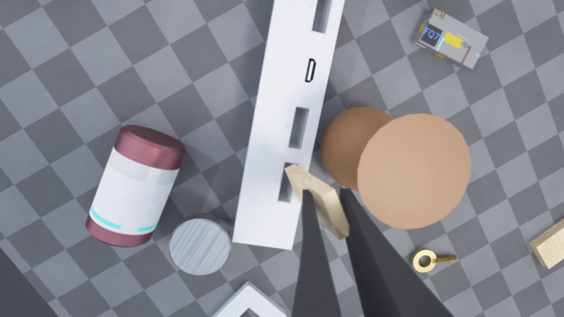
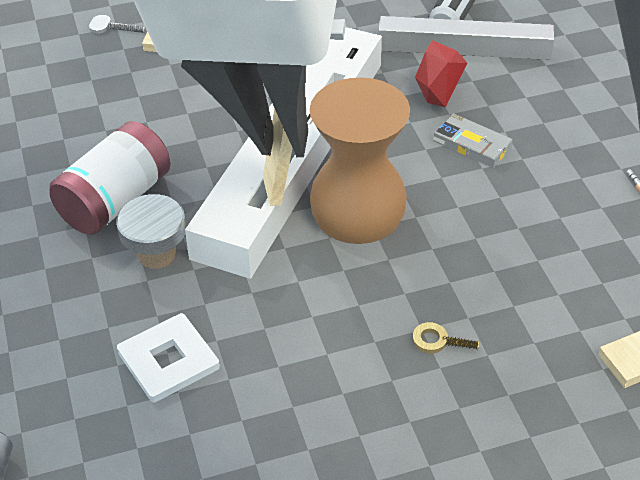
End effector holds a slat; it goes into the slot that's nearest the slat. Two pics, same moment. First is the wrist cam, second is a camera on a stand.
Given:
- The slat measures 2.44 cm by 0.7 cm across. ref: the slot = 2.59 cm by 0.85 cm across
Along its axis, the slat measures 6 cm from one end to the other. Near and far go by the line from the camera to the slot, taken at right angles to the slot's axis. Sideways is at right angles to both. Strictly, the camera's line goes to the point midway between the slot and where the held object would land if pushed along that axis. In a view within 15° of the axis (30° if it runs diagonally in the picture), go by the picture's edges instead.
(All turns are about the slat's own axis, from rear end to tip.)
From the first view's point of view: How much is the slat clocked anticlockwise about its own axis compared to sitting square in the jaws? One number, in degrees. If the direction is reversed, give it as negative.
22

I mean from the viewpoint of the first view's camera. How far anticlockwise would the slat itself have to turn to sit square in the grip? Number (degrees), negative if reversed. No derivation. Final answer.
-22

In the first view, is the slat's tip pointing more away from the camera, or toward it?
away
